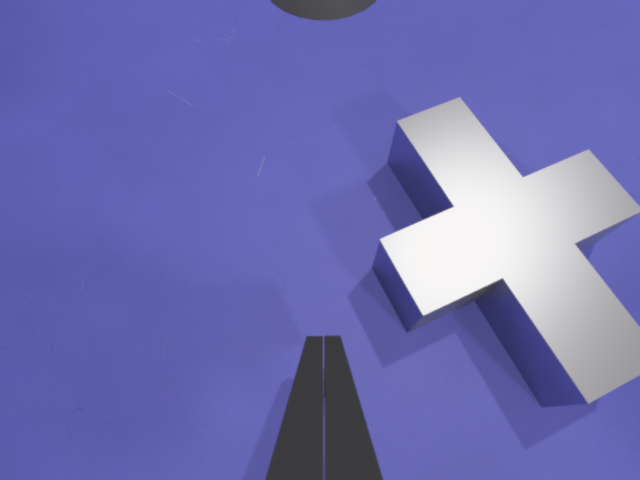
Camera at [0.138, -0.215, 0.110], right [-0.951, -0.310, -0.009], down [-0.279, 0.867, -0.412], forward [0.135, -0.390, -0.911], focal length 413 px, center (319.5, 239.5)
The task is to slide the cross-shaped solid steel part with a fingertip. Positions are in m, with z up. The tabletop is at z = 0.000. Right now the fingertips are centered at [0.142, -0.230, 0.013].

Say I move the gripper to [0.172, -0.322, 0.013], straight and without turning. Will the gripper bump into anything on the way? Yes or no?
No
